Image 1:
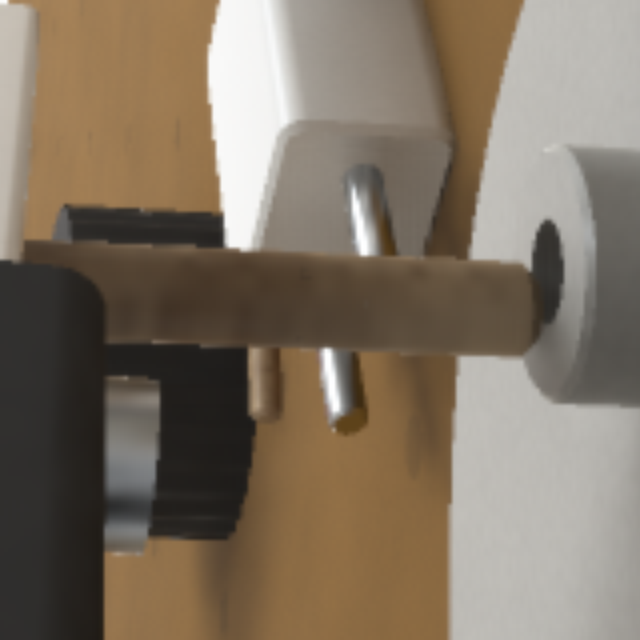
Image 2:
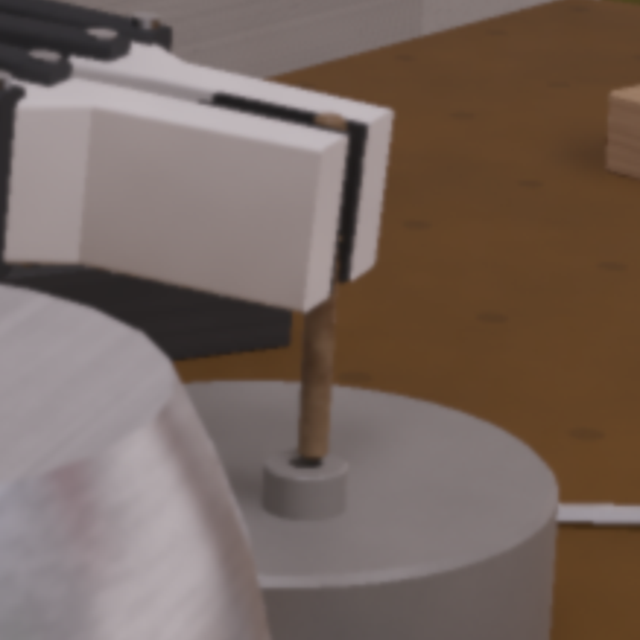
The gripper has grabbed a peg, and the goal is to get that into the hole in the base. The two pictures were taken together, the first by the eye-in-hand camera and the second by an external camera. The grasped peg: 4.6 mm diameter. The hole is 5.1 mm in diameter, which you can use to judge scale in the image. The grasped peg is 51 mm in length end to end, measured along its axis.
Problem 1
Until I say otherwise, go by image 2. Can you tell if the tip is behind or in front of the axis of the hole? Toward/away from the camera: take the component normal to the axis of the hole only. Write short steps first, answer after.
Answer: Image 2: tip at [312, 457], hole at [305, 462]
Image 1: tip at [534, 310], hole at [547, 271]
Let g be the gap along the axis, d the offset away from image 2's camera, and s the offset to the right in image 2
s ≈ 1.0 mm
In image 2 it looks 0.9 mm out along the axis: 0.94 g + 0.34 d = 0.9
In image 1 it looks 1.9 mm across the axis (down is positive): 0.98 d - 0.22 s = 1.9
Solving: g = 0.2 mm, d = 2.2 mm
Answer: Behind
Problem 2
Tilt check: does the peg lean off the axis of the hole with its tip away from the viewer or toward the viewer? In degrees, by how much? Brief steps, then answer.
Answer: Tip at [312, 457]
50 mm back along its center line: [329, 123]
If it were straight, that would be at [324, 124]
The difference has a component of 0.9 px away from the viewer
At about 1.64 px/mm, that's 0.9 / 1.64 = 0.5 mm
Its tail end leans asin(0.5 / 50) = 1° that way, so its tip points toward the viewer
Answer: 1 degree toward
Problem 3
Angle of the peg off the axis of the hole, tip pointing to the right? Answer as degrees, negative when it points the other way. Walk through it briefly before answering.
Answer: Tip at [312, 457]
50 mm back along its center line: [329, 123]
If it were straight, that would be at [324, 124]
The difference has a component of 5.2 px to the right
At about 7.11 px/mm, that's 5.2 / 7.11 = 0.7 mm
Its tail end leans asin(0.7 / 50) = 1° that way, so its tip points to the left
Answer: -1
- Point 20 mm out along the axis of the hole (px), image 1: [147, 250]
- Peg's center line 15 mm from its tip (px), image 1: [237, 297]
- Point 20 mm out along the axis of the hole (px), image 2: [310, 332]
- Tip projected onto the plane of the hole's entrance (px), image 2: [312, 458]
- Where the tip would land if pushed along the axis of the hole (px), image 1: [537, 310]
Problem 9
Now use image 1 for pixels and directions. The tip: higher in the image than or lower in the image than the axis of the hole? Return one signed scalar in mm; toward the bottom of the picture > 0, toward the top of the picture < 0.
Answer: 1.9
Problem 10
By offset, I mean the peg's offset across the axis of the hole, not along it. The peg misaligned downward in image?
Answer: Yes
